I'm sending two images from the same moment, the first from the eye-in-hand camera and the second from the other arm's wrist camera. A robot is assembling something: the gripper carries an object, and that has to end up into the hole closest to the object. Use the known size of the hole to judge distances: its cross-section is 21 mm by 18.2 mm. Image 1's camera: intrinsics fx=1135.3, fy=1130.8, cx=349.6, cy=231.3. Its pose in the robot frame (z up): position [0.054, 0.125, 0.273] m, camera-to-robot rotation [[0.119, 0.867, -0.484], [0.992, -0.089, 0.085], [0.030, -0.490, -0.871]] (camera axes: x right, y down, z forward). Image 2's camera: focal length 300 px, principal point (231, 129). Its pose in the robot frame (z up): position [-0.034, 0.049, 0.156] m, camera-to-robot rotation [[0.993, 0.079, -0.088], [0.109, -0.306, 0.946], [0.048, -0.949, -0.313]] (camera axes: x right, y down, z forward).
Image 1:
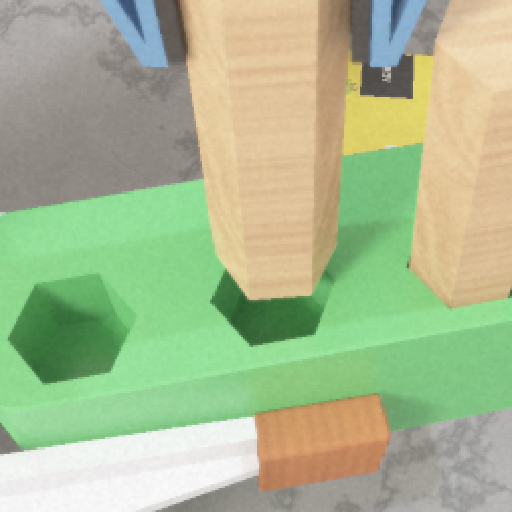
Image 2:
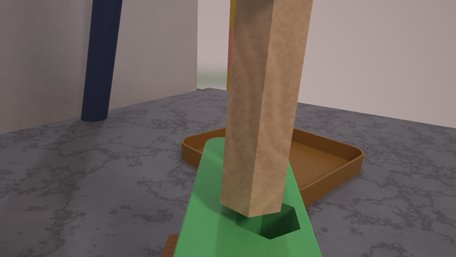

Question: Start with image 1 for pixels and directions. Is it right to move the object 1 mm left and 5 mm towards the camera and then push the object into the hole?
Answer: No. Twist the object 6° counterclockwise, as seen from its back end. Then make that move, and guide it straight in.

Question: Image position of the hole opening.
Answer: (273, 291)

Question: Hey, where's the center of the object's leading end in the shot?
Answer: (276, 250)

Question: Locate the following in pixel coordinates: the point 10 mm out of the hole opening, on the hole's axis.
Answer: (269, 263)

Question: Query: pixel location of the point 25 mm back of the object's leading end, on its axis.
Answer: (273, 173)

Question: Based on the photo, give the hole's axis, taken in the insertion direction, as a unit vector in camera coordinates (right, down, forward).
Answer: [-0.01, 0.48, 0.88]

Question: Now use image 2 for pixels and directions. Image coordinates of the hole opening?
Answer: (266, 215)

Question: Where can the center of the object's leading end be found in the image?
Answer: (250, 198)

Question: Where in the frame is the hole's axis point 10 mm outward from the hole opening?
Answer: (269, 186)

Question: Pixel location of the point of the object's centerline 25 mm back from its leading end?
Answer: (260, 117)

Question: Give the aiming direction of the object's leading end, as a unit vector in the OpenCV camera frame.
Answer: [-0.08, 0.95, 0.31]

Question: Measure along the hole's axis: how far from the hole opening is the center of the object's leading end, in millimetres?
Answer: 5 mm

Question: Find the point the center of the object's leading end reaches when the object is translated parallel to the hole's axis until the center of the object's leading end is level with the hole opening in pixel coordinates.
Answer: (249, 211)

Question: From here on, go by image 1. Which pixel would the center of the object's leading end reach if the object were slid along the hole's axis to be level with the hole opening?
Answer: (277, 263)

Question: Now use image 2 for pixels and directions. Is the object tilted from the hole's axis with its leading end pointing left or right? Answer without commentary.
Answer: Left

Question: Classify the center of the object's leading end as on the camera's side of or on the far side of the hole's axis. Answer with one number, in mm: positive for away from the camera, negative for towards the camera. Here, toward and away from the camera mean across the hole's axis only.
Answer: +1

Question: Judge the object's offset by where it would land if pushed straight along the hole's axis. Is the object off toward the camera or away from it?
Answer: away
